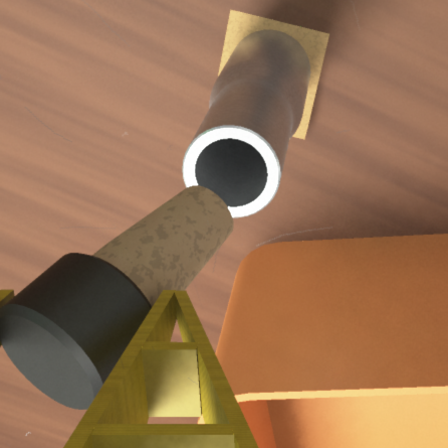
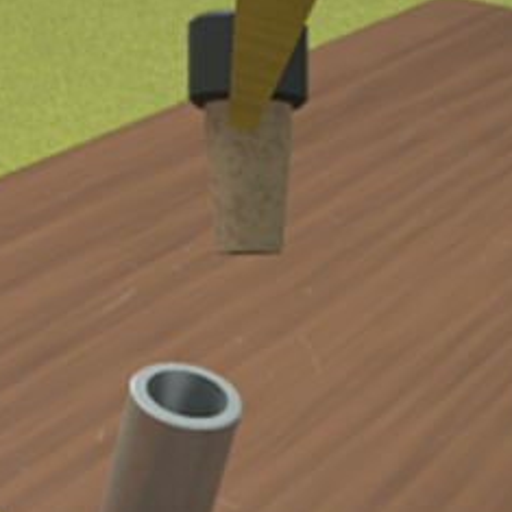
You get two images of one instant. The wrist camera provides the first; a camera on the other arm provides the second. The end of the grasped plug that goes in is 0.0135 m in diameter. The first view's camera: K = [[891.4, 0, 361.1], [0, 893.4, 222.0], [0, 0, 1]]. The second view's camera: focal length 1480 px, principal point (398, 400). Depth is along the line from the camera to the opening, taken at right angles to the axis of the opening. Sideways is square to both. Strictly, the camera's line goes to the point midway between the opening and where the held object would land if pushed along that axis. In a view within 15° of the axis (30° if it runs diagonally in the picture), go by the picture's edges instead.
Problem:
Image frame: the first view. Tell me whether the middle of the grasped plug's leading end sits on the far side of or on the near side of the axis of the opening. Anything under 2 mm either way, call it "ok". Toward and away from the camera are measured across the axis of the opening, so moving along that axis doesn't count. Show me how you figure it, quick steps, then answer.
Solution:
The first view: tip at (207, 211), opening at (231, 173)
The second view: tip at (249, 252), opening at (187, 393)
Let g be the gap along the axis, d the offset away from the first view's camera, and s the offset to the right in the first view
s ≈ -1.4 mm
In the first view it looks 7.2 mm out along the axis: 0.37 g + 0.93 d + 0.01 s = 7.2
In the second view it looks 24.1 mm out along the axis: 0.84 g + 0.21 d - 0.5 s = 24.1
Solving: g = 28.8 mm, d = -3.7 mm
Answer: near side

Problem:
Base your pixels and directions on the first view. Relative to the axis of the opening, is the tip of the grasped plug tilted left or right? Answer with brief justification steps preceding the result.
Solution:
Tip at (207, 211)
30 mm back along its center line: (78, 332)
If it were straight, that would be at (172, 299)
The difference has a component of 79.0 px left
At about 7.53 px/mm, that's 79.0 / 7.53 = 10.5 mm
Its tail end leans asin(10.5 / 30) = 20° that way, so its tip points right
Answer: right

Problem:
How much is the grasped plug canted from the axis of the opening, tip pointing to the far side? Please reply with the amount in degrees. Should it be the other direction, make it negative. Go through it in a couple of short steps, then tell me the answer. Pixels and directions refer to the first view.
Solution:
Tip at (207, 211)
30 mm back along its center line: (78, 332)
If it were straight, that would be at (172, 299)
The difference has a component of 82.7 px to the far side
At about 6.36 px/mm, that's 82.7 / 6.36 = 13.0 mm
Its tail end leans asin(13.0 / 30) = 26° that way, so its tip points to the near side
Answer: -26

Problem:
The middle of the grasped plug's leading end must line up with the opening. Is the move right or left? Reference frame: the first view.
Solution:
right
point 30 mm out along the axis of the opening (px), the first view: (207, 236)
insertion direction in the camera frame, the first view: [-0.01, -0.39, 0.92]
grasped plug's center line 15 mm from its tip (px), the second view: (248, 157)
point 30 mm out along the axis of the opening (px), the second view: (228, 238)
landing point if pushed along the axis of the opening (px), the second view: (209, 399)
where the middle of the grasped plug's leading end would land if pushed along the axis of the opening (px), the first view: (230, 154)

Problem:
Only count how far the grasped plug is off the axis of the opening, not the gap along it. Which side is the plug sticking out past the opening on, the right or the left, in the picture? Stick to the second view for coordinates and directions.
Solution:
right

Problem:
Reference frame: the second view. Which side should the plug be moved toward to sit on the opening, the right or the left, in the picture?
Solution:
left

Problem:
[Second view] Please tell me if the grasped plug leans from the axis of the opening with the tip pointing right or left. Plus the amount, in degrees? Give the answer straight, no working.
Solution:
right, 16 deg
